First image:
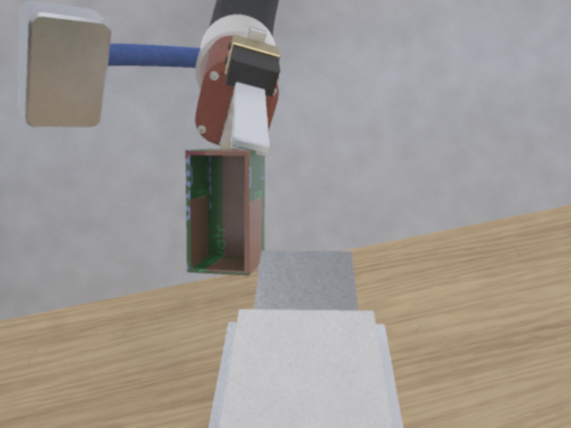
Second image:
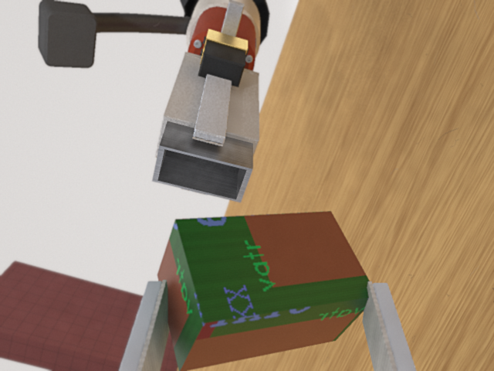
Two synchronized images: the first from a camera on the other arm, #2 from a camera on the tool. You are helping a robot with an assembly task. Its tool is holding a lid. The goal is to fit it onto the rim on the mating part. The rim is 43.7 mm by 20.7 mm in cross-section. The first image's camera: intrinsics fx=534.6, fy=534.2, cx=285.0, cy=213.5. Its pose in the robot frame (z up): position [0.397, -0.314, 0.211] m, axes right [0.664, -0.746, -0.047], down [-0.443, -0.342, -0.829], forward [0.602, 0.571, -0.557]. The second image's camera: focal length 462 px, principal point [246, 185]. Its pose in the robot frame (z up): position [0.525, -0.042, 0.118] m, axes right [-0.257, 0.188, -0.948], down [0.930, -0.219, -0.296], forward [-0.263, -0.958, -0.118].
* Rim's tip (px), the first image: [305, 323]
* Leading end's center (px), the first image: [217, 213]
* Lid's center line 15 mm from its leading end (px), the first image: [227, 208]
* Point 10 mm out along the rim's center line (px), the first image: [306, 297]
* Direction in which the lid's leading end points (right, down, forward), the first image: [-0.17, 0.14, -0.98]
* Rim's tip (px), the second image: [201, 175]
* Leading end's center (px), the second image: [245, 241]
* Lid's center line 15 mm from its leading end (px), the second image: [261, 285]
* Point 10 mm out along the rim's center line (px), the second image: [199, 188]
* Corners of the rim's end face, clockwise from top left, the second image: [159, 145], [252, 169], [240, 202], [151, 181]
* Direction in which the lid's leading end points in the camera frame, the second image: [-0.31, -0.73, 0.61]
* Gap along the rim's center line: 75.8 mm
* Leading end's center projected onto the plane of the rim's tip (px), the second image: [249, 119]
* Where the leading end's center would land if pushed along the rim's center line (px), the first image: [175, 358]

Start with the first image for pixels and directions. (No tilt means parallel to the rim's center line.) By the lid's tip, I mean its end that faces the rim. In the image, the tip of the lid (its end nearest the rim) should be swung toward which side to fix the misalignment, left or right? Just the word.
right

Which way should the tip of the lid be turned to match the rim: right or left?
Right

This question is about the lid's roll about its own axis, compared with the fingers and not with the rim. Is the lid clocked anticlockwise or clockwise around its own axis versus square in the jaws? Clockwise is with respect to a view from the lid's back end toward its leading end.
Clockwise

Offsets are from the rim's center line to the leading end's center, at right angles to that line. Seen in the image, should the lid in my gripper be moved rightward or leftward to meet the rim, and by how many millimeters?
Rightward, 31.8 mm

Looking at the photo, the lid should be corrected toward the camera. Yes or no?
Yes

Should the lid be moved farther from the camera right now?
No

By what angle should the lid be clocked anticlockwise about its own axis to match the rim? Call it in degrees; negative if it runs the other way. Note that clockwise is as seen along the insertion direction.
0.6

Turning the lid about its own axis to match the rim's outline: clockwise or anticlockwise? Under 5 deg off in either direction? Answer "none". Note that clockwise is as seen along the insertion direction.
none

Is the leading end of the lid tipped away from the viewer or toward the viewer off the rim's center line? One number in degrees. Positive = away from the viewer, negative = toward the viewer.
-21.0

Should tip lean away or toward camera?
away
